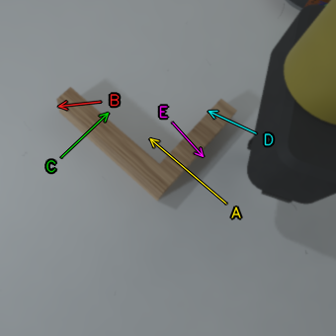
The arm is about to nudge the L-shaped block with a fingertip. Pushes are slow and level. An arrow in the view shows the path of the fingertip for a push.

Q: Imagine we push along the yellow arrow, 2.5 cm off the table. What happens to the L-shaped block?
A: It slides along with almost no turn.
